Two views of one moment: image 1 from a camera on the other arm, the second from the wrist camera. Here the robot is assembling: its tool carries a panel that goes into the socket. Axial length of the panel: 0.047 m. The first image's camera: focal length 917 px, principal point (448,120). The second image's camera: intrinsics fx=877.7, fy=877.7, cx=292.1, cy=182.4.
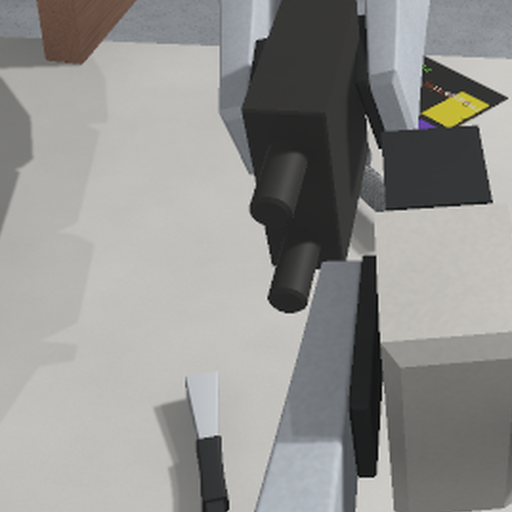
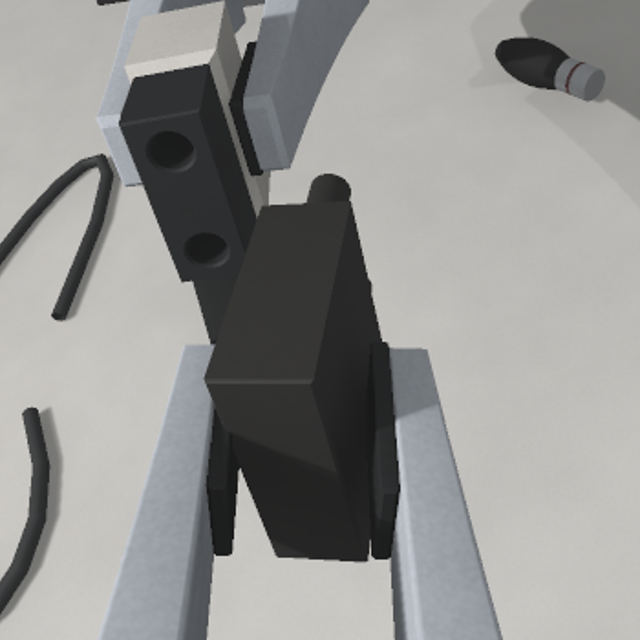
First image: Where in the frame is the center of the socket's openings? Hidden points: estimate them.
(431,213)
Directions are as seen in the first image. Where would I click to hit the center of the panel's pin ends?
(278,261)
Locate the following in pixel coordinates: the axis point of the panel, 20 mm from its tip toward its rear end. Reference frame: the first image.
(303,171)
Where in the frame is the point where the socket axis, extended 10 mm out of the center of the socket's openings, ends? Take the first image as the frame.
(425,166)
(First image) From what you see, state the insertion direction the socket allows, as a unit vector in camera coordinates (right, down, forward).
[0.10, 0.65, -0.75]
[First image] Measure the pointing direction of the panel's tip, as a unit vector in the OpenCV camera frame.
[-0.07, 0.66, -0.75]
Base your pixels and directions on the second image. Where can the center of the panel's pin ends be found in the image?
(343,237)
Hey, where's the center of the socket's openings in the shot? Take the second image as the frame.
(189,203)
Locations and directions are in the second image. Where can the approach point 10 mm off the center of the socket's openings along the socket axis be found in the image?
(182,242)
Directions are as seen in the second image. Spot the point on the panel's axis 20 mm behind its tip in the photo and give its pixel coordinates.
(324,324)
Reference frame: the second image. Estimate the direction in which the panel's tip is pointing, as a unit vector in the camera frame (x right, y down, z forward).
[0.18, -0.61, 0.77]
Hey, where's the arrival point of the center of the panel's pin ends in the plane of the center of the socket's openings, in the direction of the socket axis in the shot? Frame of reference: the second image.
(342,229)
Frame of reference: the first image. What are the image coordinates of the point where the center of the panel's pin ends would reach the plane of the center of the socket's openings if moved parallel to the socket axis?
(278,271)
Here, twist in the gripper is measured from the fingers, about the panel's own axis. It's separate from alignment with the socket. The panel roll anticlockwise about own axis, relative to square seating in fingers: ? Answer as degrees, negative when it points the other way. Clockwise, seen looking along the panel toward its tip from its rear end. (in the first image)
13
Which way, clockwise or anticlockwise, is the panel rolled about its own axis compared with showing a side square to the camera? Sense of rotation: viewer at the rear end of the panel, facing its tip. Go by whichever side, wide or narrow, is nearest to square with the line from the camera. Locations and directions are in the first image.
clockwise
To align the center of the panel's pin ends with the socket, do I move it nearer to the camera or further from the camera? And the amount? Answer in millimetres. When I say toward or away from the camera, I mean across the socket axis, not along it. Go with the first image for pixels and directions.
12 mm nearer
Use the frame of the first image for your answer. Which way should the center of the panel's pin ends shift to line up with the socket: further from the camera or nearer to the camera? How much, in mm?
12 mm nearer
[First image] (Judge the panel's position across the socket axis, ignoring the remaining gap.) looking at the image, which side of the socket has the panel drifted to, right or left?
left
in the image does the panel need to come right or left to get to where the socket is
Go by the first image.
right
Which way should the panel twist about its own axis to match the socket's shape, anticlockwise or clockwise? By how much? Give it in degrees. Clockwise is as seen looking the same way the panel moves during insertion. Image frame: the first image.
0°
